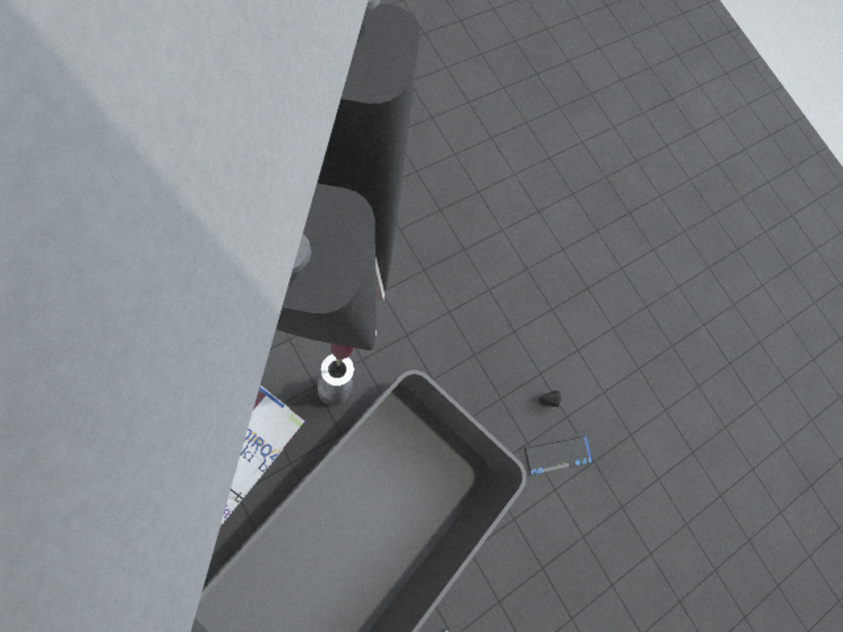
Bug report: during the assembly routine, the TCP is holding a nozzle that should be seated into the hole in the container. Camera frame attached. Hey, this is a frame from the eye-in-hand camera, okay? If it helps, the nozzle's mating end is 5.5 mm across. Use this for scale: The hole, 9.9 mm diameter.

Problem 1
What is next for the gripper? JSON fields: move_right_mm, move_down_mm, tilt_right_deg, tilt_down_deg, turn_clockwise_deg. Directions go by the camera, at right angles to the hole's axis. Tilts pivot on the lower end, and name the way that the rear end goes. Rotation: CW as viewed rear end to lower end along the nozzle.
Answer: {"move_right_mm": -0.1, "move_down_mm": -0.7, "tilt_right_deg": 0, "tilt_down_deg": -1, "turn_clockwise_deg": 0}
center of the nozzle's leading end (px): (338, 365)
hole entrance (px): (337, 369)
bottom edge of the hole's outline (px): (336, 378)
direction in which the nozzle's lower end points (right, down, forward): [-0.19, 0.23, 0.95]
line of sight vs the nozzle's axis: 8 degrees
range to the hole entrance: 26.7 cm
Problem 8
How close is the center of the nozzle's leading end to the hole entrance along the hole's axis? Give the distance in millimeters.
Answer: Can't tell exactly from nearly end-on: roughly 0 to 26 mm. A look from the side would help.
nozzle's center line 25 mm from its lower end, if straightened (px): (339, 356)
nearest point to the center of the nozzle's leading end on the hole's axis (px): (338, 363)
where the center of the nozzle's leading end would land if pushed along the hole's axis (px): (337, 370)
